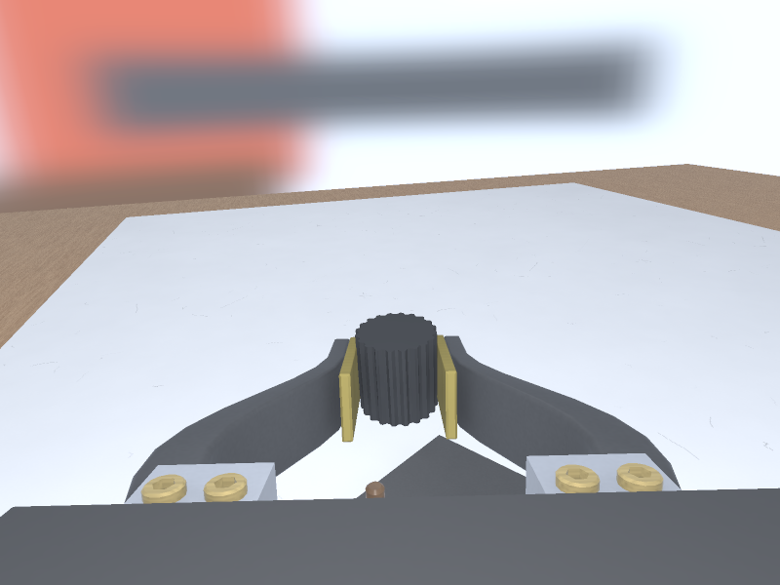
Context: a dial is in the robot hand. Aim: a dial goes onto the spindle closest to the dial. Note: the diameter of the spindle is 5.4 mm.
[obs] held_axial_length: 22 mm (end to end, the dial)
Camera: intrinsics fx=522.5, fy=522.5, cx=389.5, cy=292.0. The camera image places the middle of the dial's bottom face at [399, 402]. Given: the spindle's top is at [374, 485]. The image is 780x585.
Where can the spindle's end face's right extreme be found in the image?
[381, 485]
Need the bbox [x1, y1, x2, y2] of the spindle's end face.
[368, 481, 381, 490]
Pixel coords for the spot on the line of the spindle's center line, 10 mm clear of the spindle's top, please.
[373, 455]
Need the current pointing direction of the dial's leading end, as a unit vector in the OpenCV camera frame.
[0.05, 0.91, 0.41]
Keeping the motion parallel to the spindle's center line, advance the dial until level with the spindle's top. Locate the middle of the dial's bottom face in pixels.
[400, 467]
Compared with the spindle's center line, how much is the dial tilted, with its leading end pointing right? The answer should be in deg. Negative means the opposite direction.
1
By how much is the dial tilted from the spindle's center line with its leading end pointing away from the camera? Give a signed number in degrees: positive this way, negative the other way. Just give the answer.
4
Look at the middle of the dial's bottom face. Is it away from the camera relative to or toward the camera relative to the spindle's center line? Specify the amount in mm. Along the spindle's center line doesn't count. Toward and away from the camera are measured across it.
away, 7.2 mm
